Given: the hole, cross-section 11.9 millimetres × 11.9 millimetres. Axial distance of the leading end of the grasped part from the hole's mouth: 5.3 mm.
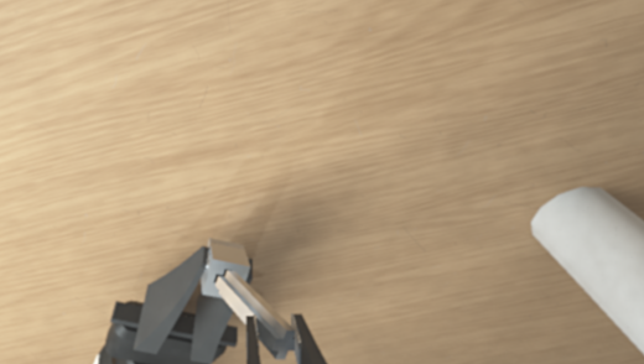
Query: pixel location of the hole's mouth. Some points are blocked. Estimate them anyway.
(226, 280)

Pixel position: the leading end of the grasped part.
(227, 282)

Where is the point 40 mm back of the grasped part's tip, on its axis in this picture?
(274, 333)

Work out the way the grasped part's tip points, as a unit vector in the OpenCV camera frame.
[-0.47, -0.19, 0.86]

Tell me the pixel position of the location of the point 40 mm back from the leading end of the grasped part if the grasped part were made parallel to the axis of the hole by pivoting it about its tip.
(238, 340)

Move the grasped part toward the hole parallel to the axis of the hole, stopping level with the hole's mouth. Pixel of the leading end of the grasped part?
(225, 276)

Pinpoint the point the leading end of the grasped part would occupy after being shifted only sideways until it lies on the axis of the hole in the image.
(227, 286)

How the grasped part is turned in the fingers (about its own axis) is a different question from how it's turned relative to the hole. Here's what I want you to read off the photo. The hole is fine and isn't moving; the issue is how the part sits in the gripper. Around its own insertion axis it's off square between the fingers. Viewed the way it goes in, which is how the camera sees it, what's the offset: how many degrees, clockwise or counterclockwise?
25 degrees clockwise

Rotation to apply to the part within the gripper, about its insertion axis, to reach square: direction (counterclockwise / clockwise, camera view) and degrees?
counterclockwise, 25°

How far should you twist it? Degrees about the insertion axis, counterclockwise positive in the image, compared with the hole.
+7

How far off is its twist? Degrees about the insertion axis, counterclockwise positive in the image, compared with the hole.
-7

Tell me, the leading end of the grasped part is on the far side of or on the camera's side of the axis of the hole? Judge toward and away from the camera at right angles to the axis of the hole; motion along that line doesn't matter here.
camera's side

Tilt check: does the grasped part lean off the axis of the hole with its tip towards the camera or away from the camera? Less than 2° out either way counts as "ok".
towards

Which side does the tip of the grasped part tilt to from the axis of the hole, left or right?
left

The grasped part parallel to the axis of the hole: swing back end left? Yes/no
yes

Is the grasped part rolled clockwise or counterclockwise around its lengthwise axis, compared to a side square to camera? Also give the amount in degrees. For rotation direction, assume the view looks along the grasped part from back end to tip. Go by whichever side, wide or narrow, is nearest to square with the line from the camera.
counterclockwise, 30°
